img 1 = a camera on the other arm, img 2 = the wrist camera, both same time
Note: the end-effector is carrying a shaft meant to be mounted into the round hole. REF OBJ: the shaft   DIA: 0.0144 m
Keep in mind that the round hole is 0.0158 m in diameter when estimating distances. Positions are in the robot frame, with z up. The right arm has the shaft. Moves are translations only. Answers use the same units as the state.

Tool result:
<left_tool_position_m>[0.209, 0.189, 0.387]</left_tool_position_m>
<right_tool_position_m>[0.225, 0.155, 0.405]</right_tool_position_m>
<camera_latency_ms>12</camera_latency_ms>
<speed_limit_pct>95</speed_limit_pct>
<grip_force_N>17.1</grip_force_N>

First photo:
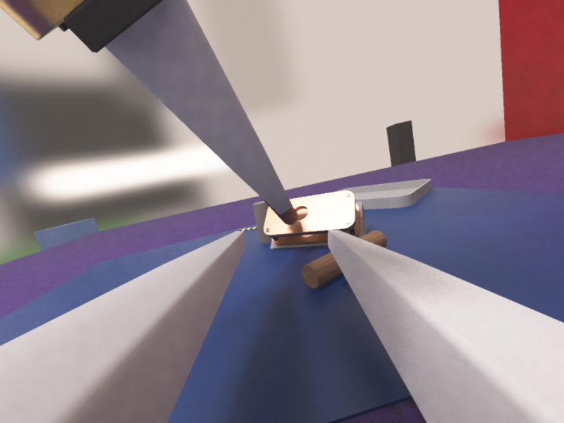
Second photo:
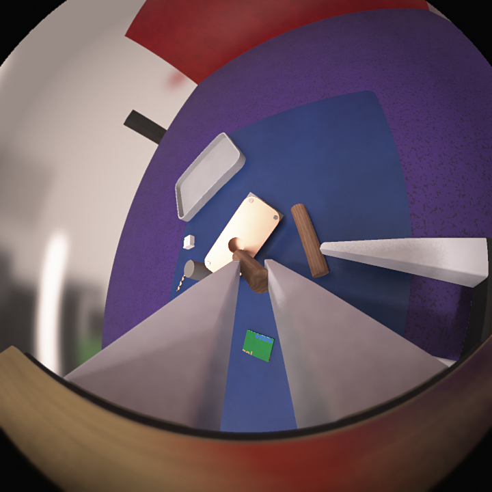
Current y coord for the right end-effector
0.155 m
